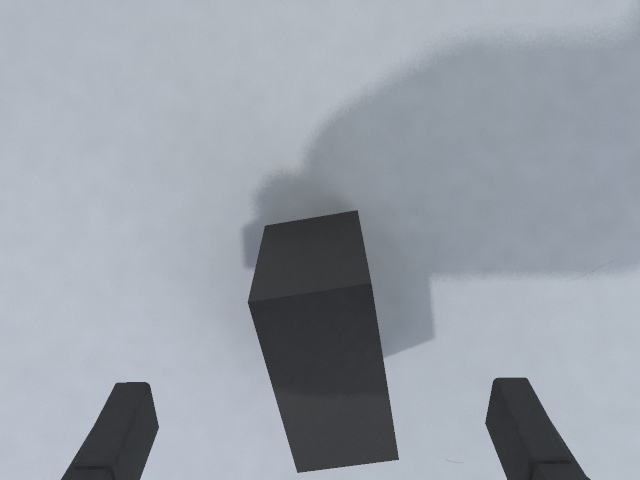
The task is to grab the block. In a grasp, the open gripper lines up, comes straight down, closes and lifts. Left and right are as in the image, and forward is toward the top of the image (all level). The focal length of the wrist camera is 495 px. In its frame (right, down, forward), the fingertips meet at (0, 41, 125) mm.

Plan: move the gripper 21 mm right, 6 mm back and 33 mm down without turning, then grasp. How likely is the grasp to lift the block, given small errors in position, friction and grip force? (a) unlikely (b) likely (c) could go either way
b

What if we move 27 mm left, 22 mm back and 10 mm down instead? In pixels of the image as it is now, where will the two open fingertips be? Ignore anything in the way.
(83, 436) and (373, 432)

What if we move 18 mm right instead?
(225, 405) and (558, 401)
